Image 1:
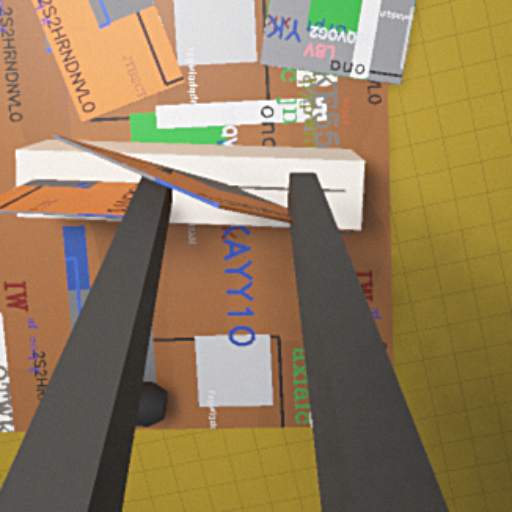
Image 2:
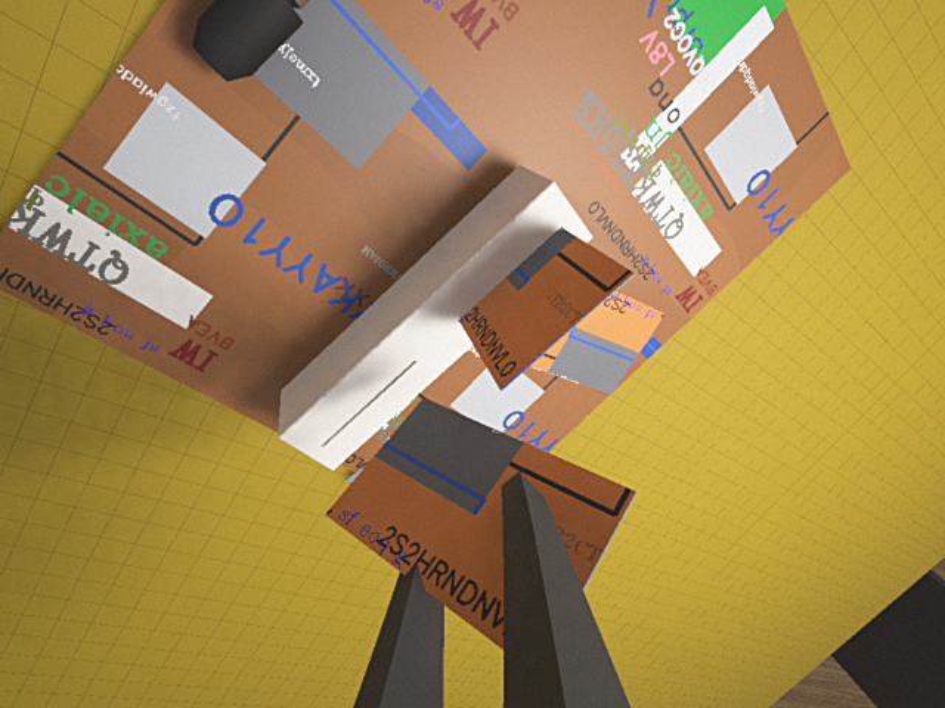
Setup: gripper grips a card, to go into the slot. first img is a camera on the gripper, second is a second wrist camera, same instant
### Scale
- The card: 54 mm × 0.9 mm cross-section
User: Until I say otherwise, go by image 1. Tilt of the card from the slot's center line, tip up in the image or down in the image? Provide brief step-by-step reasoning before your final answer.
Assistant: Tip at (283,207)
50 mm back along its center line: (209,188)
If it were straight, that would be at (291,252)
The difference has a component of 55.2 px up in the image
At about 3.53 px/mm, that's 55.2 / 3.53 = 15.6 mm
Its rear end leans asin(15.6 / 50) = 18° that way, so its tip points down in the image
Answer: Down
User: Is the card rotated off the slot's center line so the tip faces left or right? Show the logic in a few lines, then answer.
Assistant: Tip at (283,207)
50 mm back along its center line: (209,188)
If it were straight, that would be at (291,252)
The difference has a component of 83.2 px left
At about 3.62 px/mm, that's 83.2 / 3.62 = 23.0 mm
Its rear end leans asin(23.0 / 50) = 27° that way, so its tip points right
Answer: Right
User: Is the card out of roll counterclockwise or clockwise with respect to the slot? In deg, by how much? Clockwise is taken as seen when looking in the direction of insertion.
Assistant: Clockwise, 15 degrees
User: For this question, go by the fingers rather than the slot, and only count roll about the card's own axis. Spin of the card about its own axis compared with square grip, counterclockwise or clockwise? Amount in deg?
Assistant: Clockwise, 21 degrees
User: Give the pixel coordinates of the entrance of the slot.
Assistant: (280,188)
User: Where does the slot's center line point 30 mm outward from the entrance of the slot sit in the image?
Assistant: (283,206)
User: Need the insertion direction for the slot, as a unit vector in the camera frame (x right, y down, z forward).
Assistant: [0.05, -0.11, 0.99]
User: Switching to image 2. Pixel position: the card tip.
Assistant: (377,452)
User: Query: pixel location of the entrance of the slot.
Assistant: (368,404)
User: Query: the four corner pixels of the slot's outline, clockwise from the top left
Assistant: (321,444), (413,361), (415,363), (324,446)
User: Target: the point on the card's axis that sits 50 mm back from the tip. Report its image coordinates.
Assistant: (484,514)
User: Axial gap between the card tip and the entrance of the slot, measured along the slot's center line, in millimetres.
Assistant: 31.2 mm
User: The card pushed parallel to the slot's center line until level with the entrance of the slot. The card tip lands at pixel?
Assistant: (368,404)
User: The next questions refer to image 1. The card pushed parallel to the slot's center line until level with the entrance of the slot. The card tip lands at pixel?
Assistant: (279,188)
